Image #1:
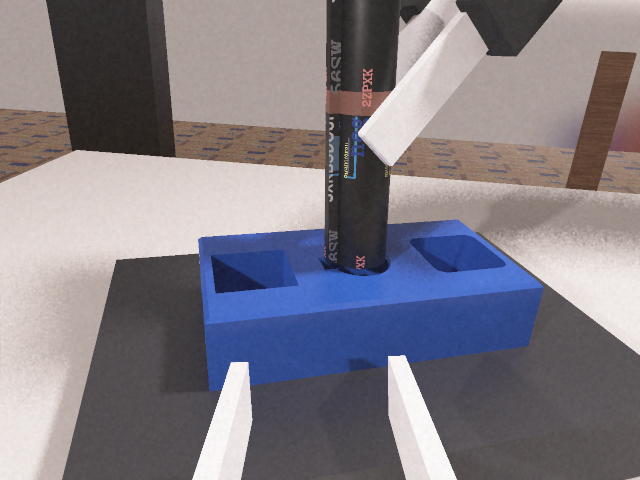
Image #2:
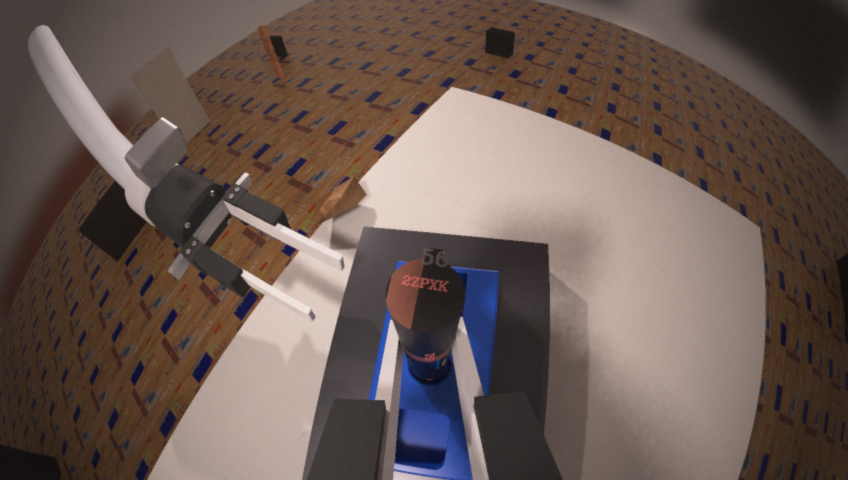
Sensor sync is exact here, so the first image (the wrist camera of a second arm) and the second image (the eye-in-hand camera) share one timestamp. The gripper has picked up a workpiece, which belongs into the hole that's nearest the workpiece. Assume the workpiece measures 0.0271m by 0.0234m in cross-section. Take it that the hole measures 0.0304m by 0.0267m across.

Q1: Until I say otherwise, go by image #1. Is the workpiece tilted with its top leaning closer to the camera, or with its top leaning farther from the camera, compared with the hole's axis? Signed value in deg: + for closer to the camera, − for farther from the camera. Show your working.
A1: If it were straight, the workpiece would be seen about 63° from end-on
It's seen about 65° from end-on
Its top leans 65 - 63 = 2° farther from the camera, so its leading end points closer to the camera
So: -2
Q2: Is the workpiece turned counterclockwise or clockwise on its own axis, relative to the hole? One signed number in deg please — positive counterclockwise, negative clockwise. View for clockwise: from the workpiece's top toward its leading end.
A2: -1
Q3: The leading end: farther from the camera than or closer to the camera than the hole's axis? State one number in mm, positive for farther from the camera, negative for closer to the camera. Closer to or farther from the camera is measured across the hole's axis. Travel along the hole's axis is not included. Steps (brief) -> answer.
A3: Leading end at (359, 257), hole at (359, 260)
Gap along the axis ≈ 2.0 mm
Pushed straight in, it lands at (358, 261)
Its miss has a component of 1.3 px closer to the camera
Scale that way ≈ 1.01 px/mm
Offset = 1.3 / 1.01 = 1.3 mm
So: -1.3
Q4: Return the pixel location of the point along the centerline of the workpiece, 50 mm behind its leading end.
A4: (363, 147)
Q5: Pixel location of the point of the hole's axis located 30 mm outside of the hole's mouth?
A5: (364, 198)
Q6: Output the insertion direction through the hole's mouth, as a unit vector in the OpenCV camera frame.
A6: [-0.04, 0.91, 0.42]
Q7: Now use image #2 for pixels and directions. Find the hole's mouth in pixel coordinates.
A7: (429, 363)
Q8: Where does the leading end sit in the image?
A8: (428, 361)
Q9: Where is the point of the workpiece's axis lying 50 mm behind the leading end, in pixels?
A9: (427, 343)
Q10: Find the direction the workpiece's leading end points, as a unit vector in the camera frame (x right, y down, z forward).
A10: [0.01, 0.53, 0.85]
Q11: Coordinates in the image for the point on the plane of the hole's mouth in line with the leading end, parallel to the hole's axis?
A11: (428, 362)
